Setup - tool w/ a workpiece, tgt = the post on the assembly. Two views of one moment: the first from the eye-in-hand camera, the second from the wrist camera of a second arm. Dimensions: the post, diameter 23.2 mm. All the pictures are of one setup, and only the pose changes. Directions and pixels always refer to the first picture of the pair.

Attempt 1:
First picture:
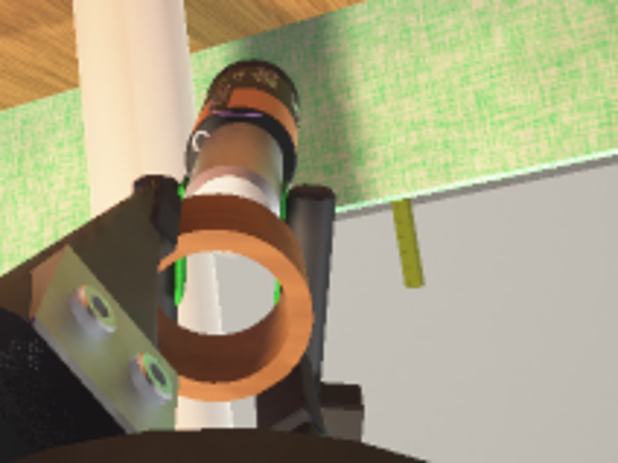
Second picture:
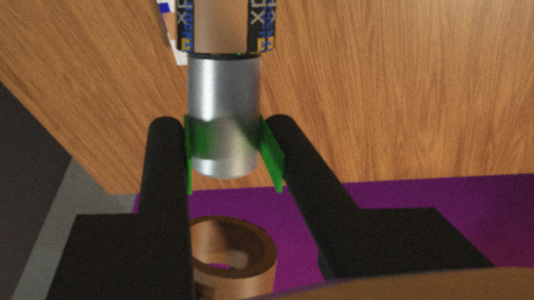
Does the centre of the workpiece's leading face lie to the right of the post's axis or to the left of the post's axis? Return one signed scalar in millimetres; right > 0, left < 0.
-0.2
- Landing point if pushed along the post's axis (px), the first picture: x=226, y=224
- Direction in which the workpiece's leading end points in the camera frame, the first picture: [0.01, -0.39, 0.92]

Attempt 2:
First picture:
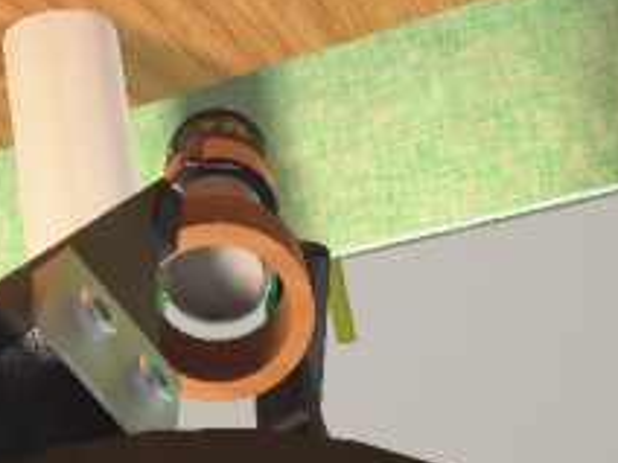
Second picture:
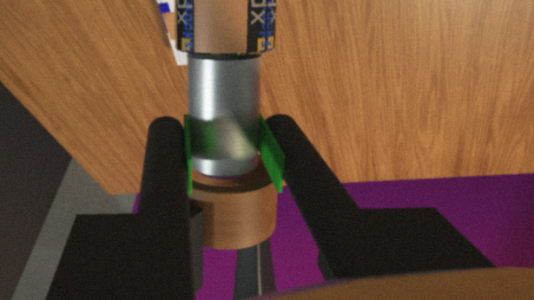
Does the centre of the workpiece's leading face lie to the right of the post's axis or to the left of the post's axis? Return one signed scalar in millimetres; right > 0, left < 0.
0.0
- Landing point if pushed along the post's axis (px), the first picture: x=217, y=277
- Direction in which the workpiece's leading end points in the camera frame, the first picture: [0.00, -0.32, 0.95]

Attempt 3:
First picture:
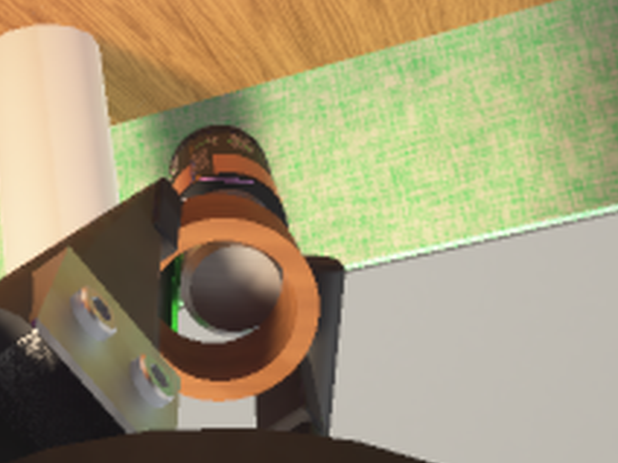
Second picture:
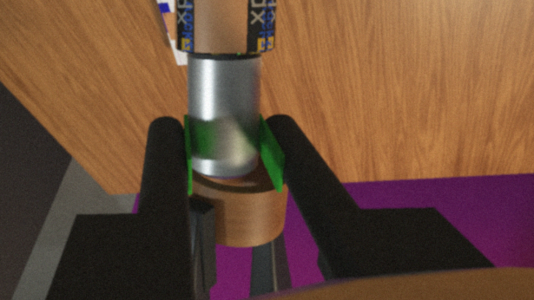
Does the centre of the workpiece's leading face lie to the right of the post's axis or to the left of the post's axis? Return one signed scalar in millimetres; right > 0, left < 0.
-4.0
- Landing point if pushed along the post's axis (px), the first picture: x=214, y=277
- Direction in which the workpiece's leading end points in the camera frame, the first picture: [-0.08, -0.27, 0.96]

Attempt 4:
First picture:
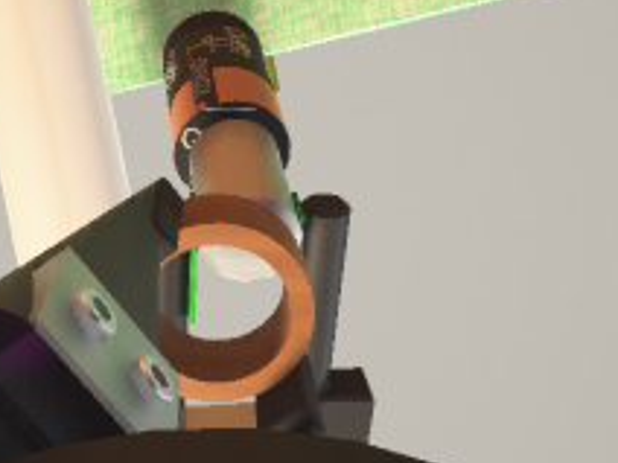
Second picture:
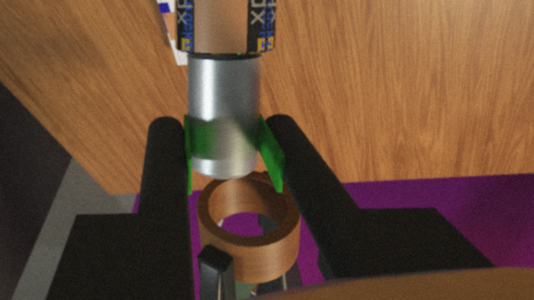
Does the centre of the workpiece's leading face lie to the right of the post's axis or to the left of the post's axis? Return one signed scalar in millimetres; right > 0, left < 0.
-8.6
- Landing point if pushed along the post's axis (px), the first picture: x=210, y=232
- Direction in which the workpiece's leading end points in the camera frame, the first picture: [0.00, -0.32, 0.95]

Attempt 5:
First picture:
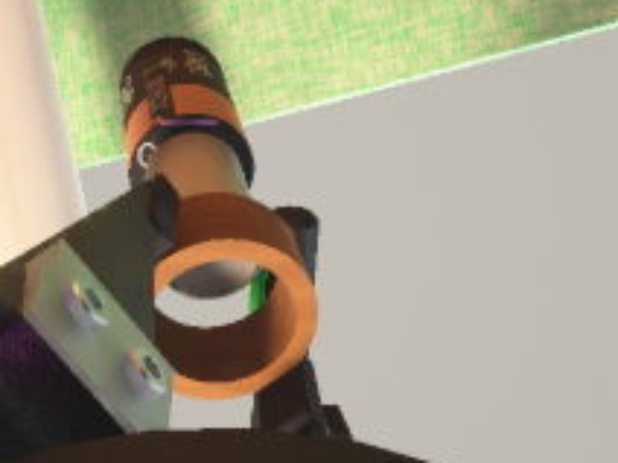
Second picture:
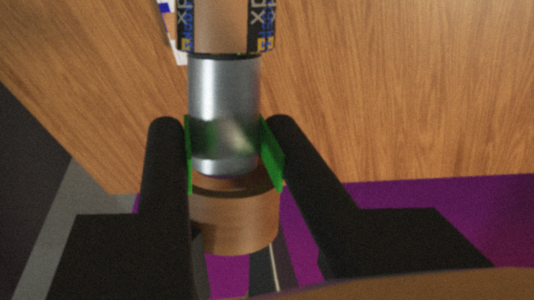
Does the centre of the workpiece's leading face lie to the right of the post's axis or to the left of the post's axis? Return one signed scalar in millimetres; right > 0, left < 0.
-0.7
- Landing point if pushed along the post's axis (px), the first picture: x=211, y=270
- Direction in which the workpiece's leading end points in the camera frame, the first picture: [-0.12, -0.48, 0.87]

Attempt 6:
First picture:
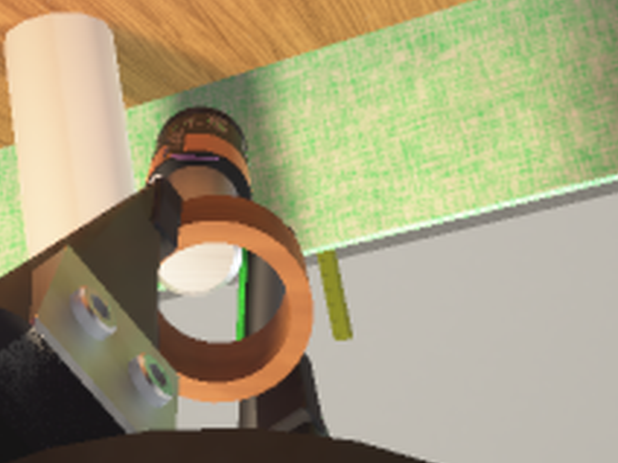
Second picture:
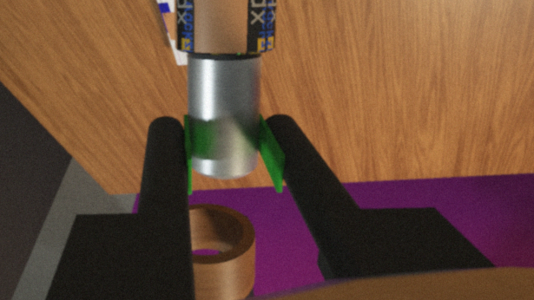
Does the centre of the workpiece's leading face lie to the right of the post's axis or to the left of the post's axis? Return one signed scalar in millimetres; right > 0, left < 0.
5.7
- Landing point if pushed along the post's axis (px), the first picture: x=218, y=236
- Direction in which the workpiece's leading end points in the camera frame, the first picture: [0.02, -0.29, 0.96]
